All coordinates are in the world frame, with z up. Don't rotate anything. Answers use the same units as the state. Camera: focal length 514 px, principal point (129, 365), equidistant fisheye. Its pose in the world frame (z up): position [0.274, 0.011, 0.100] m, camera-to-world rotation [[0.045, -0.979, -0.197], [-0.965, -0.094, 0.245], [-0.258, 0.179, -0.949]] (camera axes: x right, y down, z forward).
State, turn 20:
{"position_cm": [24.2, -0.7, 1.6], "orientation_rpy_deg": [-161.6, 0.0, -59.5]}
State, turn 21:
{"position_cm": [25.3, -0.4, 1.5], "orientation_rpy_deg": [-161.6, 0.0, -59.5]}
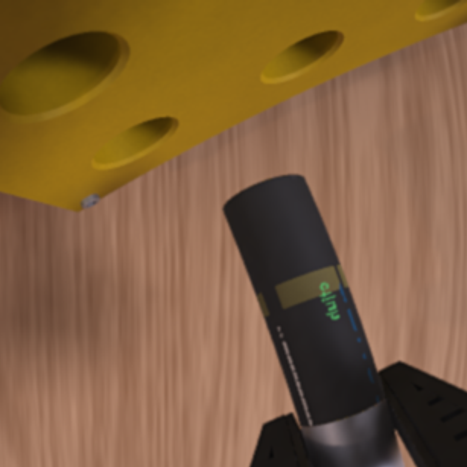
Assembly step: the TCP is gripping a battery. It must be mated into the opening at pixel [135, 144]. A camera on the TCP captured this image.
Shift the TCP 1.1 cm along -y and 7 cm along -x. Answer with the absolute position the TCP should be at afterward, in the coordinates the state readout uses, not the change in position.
[18.3, -1.5, 1.5]
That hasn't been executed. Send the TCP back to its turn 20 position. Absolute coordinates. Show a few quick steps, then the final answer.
Now at [25.3, -0.4, 1.5]
Move by [-1.1, -0.3, 0.1]
x: 25.3 - 1.1 = 24.2
y: -0.4 - 0.3 = -0.7
z: 1.5 + 0.1 = 1.6
Answer: [24.2, -0.7, 1.6]
